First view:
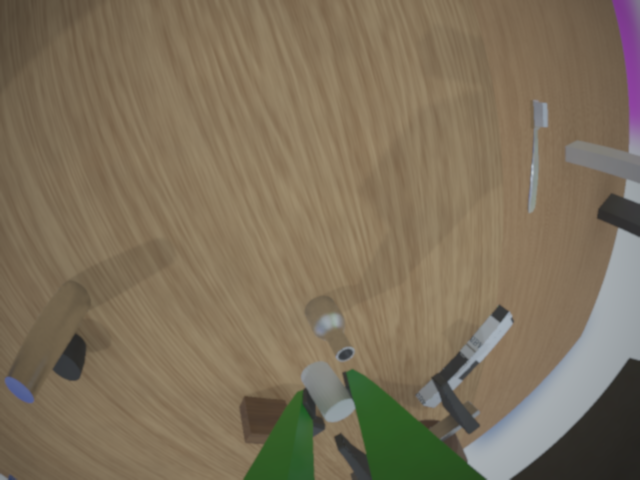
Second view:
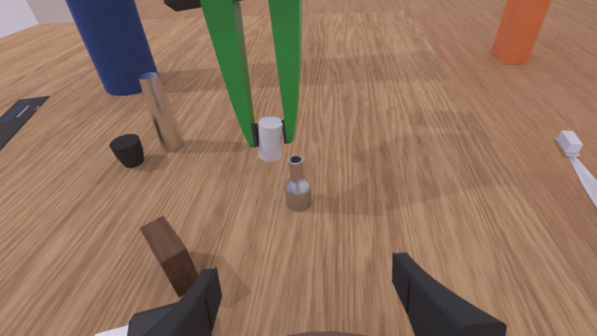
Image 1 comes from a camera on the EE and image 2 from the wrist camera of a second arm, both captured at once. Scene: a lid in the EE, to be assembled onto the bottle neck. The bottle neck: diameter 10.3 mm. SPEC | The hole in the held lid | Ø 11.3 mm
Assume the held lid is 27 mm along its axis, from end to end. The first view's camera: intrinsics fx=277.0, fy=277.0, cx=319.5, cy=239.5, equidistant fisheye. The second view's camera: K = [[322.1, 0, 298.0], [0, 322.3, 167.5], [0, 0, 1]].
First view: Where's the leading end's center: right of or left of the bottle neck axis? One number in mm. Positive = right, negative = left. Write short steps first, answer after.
Leading end at (315, 372), bottle neck at (345, 354)
Gap along the axis ≈ 3.0 mm
Pushed straight on, it lands at (313, 368)
Its miss has a component of 35.1 px left
Scale that way ≈ 1.96 px/mm
Offset = 35.1 / 1.96 = 17.9 mm
Answer: -17.9
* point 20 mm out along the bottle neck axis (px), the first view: (361, 382)
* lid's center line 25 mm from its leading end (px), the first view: (339, 408)
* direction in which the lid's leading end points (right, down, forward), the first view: [-0.43, -0.30, 0.85]
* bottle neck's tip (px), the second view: (295, 159)
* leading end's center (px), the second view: (270, 155)
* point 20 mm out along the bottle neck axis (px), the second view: (293, 135)
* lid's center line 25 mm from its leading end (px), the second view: (270, 124)
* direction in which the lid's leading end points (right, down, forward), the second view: [-0.08, 0.77, 0.63]
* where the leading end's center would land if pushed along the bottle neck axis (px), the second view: (270, 158)
